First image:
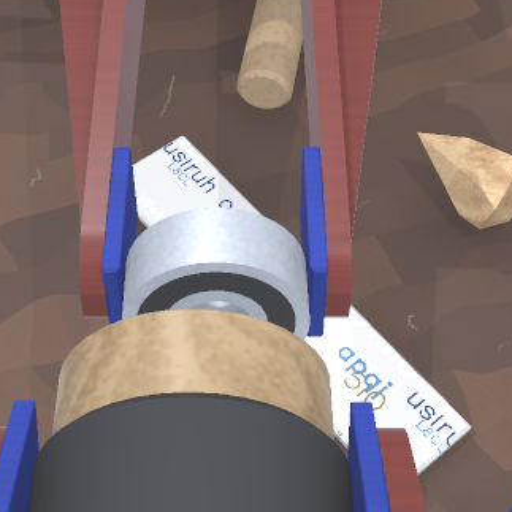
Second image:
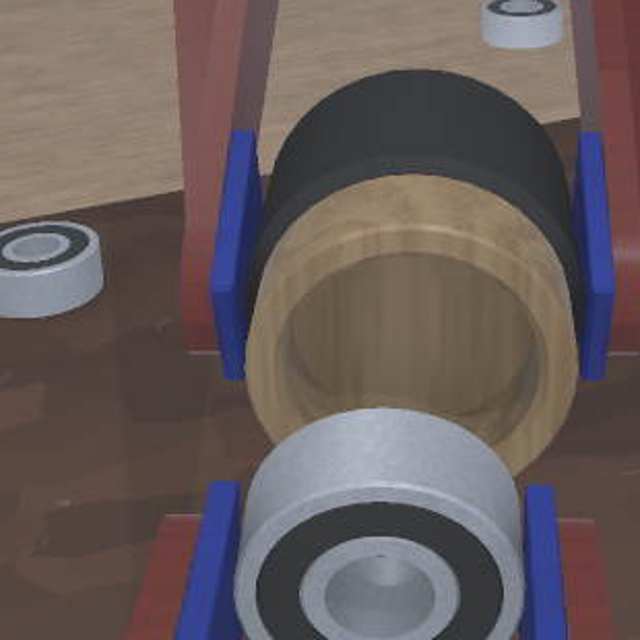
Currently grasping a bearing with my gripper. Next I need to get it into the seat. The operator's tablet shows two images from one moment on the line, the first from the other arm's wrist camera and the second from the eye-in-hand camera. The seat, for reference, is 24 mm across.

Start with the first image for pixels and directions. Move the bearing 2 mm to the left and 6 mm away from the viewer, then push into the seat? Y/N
No. That move goes the wrong way. Tilt the bearing's rear end 3.6° toward the viewer, pivoting on its leading end. Shift the bearing 2 mm to the left and 6 mm toward the viewer. Then push it straight in.
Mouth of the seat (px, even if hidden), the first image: (195, 384)
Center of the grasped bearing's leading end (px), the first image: (216, 323)
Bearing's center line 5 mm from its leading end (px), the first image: (216, 292)
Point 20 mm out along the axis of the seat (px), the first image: (199, 244)
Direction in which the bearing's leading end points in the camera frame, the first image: [0.01, 0.64, -0.77]
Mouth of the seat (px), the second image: (411, 373)
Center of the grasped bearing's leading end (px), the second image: (383, 517)
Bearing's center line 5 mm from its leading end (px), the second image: (381, 560)
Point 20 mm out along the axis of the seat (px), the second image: (405, 515)
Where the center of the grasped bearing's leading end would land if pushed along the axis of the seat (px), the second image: (388, 430)
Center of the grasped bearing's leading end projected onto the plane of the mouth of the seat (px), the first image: (214, 413)
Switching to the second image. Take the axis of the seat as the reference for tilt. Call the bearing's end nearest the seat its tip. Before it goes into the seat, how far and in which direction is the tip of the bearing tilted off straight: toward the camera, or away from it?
3.6° toward the camera
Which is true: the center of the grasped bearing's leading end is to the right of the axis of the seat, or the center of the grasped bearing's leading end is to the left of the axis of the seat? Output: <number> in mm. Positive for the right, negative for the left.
-2
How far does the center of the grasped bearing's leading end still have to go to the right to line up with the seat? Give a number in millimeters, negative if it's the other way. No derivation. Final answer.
+2
